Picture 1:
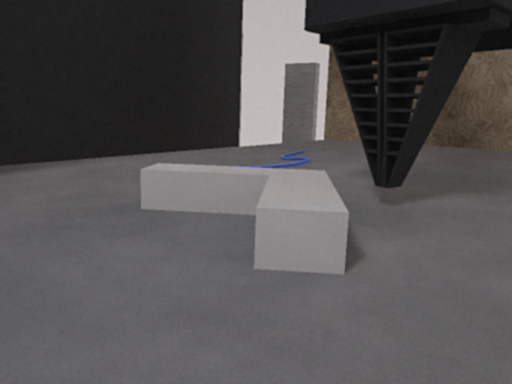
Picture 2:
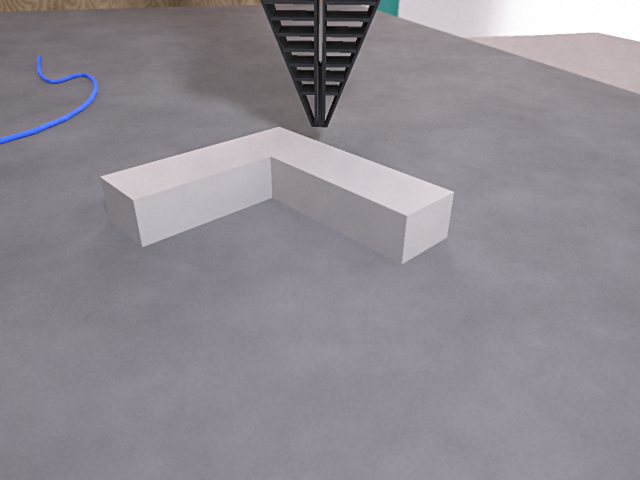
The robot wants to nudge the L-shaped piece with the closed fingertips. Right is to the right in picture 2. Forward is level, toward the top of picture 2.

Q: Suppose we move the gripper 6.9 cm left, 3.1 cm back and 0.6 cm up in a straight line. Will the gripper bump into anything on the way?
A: No
